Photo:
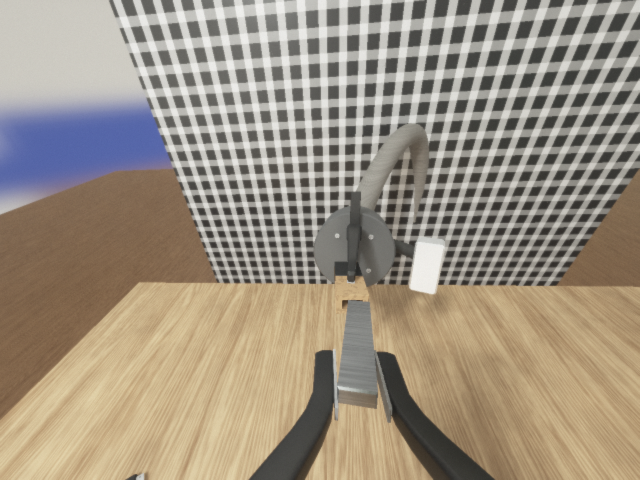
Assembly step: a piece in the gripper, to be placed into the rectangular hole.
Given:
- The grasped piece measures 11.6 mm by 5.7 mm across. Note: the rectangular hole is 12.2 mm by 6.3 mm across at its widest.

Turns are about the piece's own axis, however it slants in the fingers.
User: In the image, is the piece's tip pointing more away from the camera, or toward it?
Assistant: Away
